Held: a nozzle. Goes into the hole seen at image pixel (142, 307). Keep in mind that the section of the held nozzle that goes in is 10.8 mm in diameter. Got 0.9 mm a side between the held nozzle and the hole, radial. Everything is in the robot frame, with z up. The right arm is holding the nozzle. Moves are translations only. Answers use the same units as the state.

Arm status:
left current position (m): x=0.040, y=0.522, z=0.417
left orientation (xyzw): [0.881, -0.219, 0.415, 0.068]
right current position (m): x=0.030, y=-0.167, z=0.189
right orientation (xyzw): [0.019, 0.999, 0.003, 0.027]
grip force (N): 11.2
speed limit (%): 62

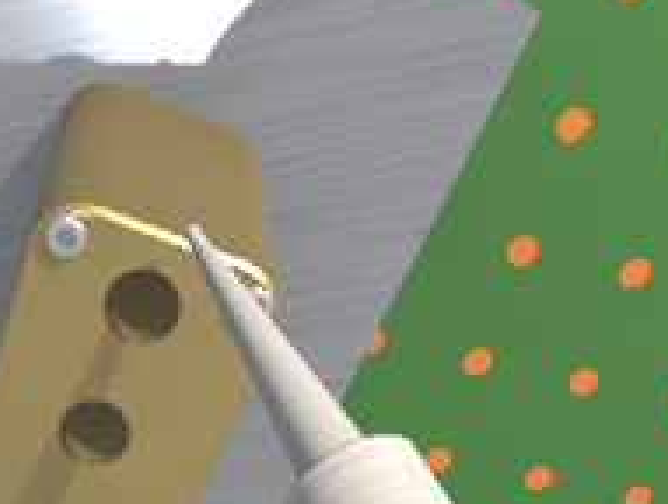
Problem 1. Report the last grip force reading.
11.2 N

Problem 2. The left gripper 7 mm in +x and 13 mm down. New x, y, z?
x=0.047, y=0.522, z=0.404
